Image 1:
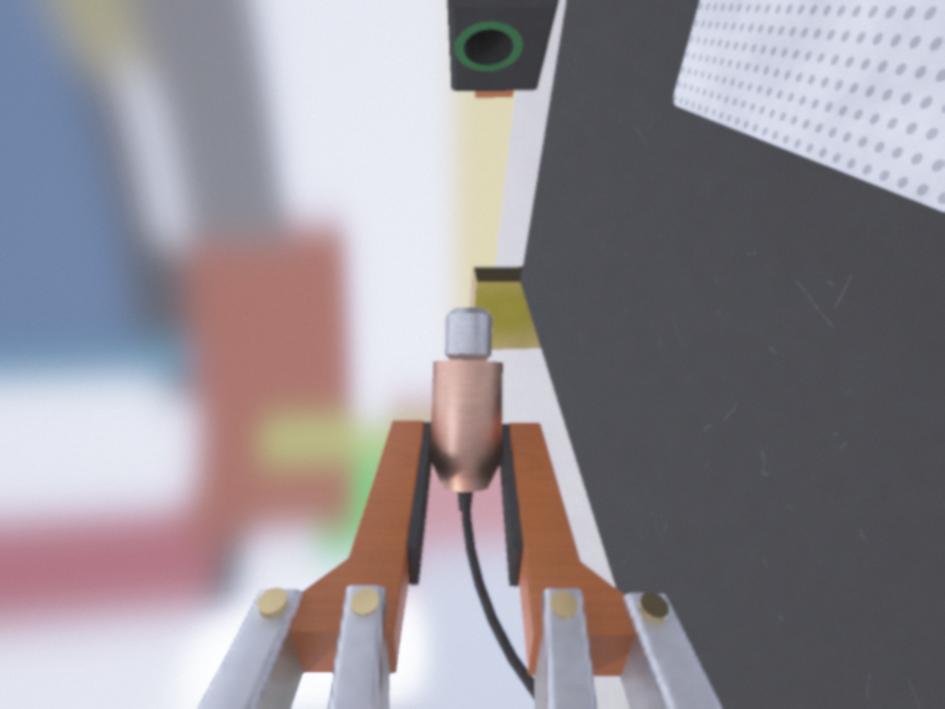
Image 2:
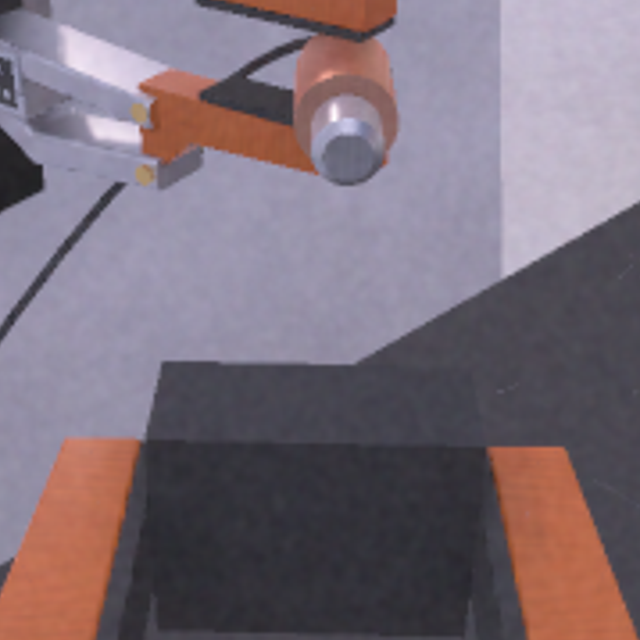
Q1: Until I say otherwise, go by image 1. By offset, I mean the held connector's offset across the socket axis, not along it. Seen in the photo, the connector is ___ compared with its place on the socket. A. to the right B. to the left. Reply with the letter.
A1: B

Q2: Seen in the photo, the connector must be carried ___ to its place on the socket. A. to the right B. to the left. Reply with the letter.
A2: A

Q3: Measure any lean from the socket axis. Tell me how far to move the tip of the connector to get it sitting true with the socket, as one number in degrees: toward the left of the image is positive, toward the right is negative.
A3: 3°

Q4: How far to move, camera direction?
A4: 7.2 mm toward the camera.

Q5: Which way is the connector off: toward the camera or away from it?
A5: Away from the camera, 7.2 mm.

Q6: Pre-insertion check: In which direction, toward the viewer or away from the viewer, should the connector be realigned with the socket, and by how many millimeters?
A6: Toward the viewer, 7.2 mm
